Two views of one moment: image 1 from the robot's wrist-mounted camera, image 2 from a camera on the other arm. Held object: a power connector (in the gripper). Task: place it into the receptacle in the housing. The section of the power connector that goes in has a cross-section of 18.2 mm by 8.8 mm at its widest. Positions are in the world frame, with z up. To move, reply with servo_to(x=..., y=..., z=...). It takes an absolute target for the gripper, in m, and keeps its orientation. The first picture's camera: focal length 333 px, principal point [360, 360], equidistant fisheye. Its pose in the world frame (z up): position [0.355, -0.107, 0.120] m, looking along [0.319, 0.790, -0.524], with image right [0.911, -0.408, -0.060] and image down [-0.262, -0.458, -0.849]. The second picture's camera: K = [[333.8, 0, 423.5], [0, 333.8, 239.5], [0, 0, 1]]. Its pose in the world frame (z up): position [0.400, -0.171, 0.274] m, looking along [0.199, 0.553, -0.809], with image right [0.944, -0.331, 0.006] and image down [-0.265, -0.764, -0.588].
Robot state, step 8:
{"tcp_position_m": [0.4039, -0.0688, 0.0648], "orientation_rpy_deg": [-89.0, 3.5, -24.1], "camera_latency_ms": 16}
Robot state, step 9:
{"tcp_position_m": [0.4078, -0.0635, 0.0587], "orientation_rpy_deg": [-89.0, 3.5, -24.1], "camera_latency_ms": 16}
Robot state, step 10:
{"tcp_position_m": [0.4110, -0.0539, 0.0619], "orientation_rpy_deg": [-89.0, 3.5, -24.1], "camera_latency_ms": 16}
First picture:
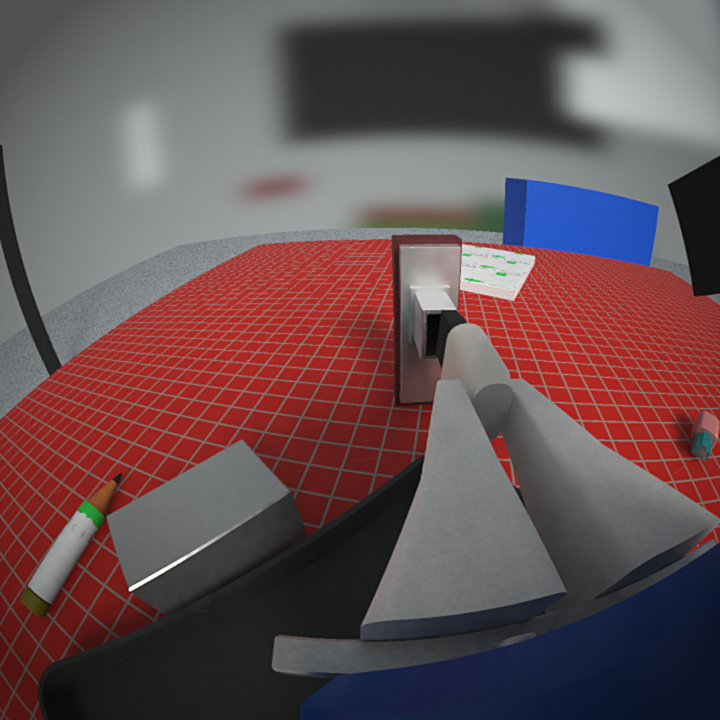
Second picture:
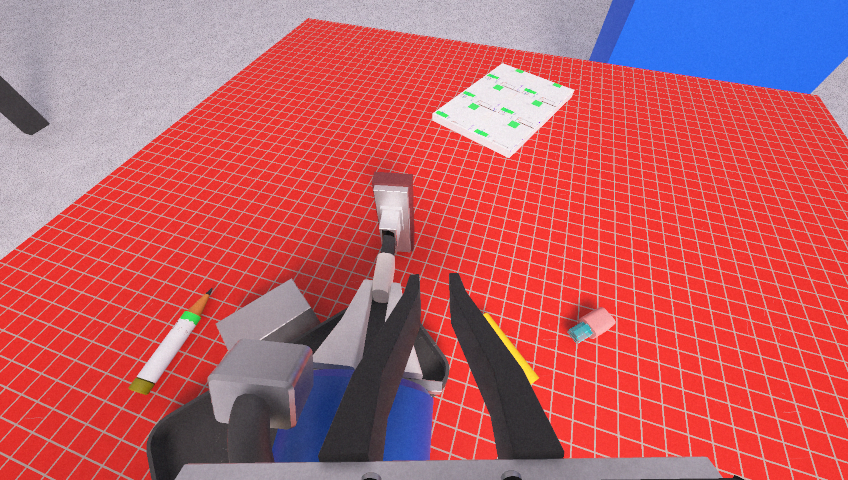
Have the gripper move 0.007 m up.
servo_to(x=0.4110, y=-0.0539, z=0.0689)
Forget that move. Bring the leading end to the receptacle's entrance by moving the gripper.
servo_to(x=0.4118, y=-0.0456, z=0.0566)
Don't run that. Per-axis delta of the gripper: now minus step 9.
[0.0032, 0.0096, 0.0032]
